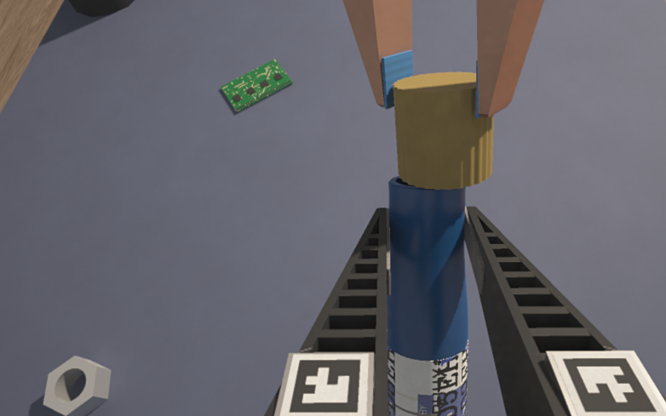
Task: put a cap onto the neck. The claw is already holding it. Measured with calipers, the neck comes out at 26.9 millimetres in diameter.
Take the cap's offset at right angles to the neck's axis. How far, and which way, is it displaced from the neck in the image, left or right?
6.1 mm right
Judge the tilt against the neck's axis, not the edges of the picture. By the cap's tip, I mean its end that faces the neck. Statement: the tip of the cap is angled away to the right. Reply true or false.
true
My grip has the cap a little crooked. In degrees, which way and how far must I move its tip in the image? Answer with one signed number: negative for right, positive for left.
2°
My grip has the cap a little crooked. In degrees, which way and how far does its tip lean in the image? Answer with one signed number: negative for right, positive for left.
-2°
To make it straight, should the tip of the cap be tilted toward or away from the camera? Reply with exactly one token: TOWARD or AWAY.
TOWARD
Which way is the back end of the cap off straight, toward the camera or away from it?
Toward the camera, by 11°.
